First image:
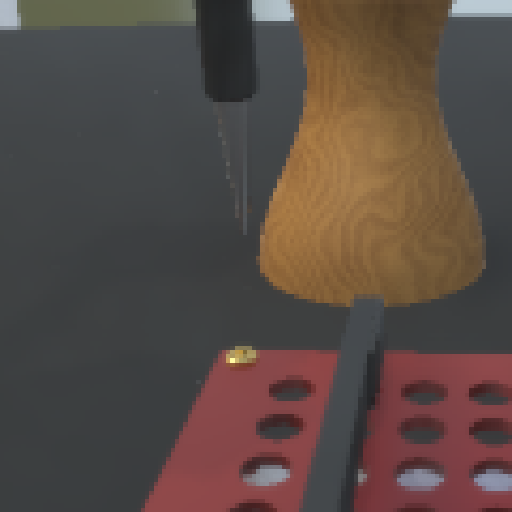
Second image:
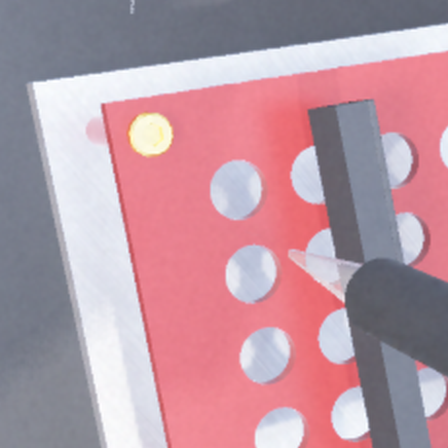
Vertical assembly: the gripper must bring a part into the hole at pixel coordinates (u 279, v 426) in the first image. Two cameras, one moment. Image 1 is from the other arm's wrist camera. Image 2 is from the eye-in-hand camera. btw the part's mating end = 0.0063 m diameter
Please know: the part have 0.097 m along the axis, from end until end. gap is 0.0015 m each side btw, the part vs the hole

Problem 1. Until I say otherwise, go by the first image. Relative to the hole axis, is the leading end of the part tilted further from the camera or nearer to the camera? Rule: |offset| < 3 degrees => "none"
Further
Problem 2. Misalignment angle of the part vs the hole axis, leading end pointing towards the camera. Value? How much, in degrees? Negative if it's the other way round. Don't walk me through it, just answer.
-5
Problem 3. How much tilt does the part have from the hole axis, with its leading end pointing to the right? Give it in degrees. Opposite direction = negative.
+2
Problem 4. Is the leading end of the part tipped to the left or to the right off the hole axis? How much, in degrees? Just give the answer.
Right, 2 degrees
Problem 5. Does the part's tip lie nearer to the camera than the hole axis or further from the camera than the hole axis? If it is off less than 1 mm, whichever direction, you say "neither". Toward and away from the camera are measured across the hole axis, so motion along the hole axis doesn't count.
Further
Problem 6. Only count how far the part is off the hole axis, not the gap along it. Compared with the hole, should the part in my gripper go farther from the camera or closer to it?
It should go closer to the camera.
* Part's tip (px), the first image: (244, 234)
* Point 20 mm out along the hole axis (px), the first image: (275, 330)
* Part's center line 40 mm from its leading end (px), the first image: (224, 17)
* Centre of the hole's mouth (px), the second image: (254, 274)
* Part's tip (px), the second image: (292, 254)
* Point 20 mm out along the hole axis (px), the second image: (303, 288)
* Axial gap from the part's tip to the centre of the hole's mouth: 35 mm
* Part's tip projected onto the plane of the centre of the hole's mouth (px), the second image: (204, 232)
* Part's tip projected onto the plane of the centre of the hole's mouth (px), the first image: (253, 403)
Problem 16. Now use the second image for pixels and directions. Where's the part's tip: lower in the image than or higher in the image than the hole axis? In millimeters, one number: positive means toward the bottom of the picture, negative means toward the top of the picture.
-4
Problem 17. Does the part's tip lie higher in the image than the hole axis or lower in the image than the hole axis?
Higher
